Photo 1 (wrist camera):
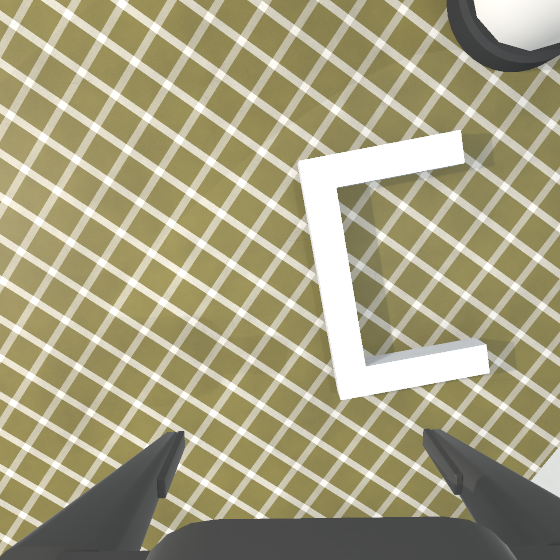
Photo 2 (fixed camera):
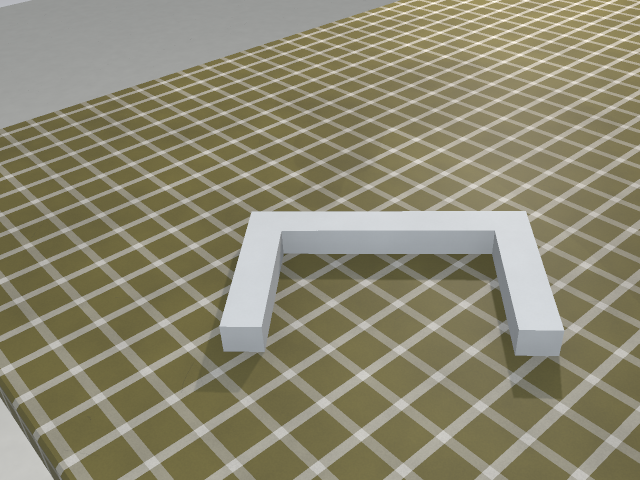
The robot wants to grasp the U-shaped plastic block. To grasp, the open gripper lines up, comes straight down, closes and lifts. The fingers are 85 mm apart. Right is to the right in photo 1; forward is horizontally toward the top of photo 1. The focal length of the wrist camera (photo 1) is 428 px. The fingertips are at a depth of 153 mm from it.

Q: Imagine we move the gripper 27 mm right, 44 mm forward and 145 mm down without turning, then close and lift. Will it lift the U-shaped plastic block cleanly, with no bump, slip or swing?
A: Yes.

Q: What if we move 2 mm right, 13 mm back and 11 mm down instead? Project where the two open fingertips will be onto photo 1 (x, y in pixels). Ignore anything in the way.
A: (197, 454) and (416, 452)

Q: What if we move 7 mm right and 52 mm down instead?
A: (222, 382) and (399, 381)
